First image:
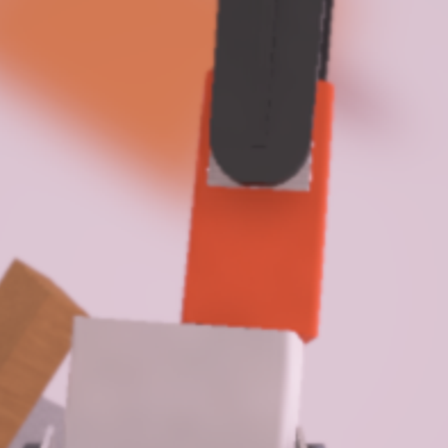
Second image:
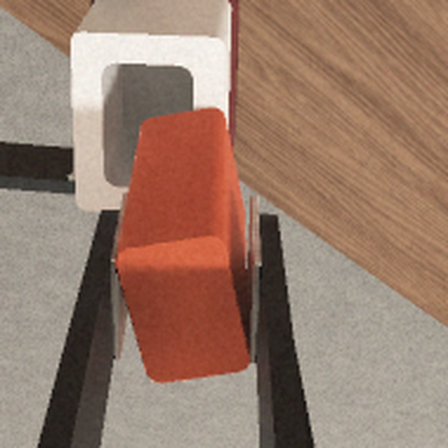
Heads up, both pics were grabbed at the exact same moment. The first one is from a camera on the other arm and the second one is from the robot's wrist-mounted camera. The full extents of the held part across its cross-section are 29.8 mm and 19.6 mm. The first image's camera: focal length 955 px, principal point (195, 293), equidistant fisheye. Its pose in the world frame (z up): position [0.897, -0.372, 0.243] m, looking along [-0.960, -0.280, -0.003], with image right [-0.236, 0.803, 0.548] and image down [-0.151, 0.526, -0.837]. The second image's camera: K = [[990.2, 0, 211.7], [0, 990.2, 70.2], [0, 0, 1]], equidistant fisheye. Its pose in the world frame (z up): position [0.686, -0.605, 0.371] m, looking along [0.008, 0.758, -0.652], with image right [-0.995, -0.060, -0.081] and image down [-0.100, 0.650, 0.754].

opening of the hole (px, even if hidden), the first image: (194, 331)
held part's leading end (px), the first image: (246, 334)
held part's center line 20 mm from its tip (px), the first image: (254, 247)
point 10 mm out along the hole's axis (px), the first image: (198, 284)
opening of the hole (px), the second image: (147, 128)
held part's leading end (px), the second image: (193, 171)
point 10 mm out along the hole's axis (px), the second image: (141, 146)
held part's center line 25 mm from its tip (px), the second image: (190, 223)
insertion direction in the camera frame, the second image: [0.06, -0.34, 0.94]
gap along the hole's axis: 0.8 mm
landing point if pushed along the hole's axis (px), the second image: (193, 169)
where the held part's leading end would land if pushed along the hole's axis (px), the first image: (246, 338)
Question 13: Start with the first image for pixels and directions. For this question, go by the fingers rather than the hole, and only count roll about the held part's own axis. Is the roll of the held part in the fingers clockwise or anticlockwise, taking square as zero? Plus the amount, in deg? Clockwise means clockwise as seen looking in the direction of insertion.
12 degrees anticlockwise
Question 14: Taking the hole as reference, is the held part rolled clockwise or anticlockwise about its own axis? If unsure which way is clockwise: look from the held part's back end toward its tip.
anticlockwise
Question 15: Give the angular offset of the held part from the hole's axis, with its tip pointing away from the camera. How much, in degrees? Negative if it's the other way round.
-3
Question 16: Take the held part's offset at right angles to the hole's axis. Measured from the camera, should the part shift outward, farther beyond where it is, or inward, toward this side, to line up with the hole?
Inward
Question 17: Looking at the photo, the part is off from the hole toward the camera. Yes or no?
No
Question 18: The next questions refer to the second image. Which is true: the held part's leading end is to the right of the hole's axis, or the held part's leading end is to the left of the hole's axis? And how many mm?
12.6 mm right
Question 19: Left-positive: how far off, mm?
-12.6 mm
